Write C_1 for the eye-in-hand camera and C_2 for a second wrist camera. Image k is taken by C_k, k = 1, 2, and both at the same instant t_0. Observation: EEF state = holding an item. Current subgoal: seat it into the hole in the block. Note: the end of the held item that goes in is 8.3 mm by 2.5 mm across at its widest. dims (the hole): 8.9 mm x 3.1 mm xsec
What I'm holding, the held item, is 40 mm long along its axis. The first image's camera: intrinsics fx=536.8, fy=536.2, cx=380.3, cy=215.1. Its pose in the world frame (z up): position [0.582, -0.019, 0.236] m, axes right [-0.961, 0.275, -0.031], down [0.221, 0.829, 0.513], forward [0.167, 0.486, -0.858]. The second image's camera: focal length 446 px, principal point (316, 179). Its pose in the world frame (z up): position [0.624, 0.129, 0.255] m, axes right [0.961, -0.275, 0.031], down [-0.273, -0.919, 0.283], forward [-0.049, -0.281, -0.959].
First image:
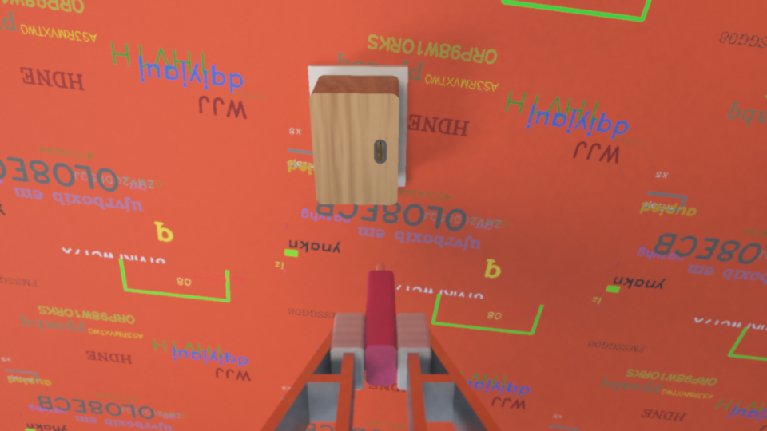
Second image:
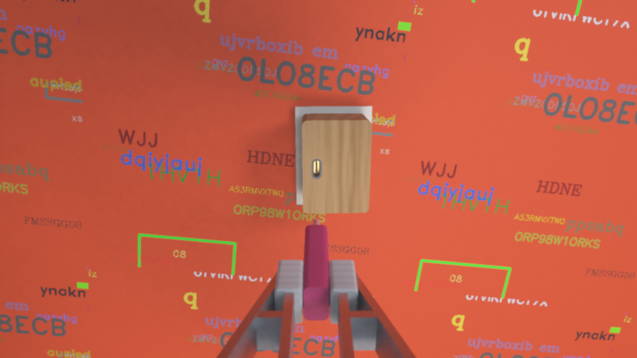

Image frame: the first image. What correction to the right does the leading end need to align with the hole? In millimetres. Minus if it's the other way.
-2.9
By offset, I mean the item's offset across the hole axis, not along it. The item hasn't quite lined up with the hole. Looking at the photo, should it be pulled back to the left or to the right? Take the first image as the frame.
It should be pulled back to the left.
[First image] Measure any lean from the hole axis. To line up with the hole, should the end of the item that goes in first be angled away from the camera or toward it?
toward
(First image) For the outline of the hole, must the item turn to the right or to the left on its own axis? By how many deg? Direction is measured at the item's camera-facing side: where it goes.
0°
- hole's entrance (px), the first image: (380, 151)
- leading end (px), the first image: (380, 275)
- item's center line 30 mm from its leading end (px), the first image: (380, 338)
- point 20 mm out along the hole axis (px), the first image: (378, 172)
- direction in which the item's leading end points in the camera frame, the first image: [0.00, -0.40, 0.92]
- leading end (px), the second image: (316, 228)
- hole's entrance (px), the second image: (316, 169)
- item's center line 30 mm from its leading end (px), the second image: (316, 281)
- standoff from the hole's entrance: 83.8 mm
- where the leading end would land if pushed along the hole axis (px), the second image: (311, 166)
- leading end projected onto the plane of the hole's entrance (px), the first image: (387, 154)
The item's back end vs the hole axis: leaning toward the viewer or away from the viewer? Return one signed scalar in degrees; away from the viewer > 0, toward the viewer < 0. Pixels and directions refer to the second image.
7
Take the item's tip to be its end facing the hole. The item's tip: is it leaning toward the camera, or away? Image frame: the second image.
toward
